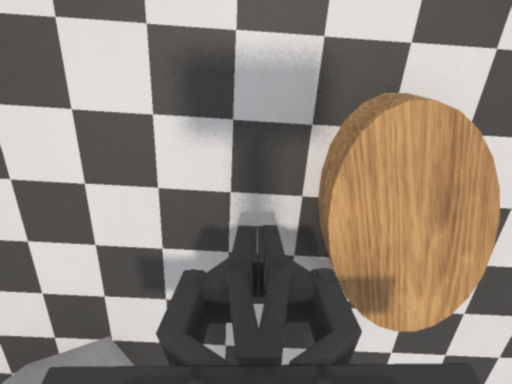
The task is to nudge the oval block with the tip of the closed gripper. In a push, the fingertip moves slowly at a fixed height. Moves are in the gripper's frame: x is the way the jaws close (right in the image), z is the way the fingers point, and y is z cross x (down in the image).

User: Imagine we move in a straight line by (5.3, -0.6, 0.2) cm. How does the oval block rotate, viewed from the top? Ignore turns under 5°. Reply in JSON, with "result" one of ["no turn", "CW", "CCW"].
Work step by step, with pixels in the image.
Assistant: The push goes from (257, 244) to (383, 230).
In the image, it goes mostly right.
The center of mass is at (401, 222). Projected to the push's height, it's at (406, 228).
The push's line passes through the center of mass.
Pushing right, through the center of mass, slides it with almost no turn.
Answer: {"result": "no turn"}
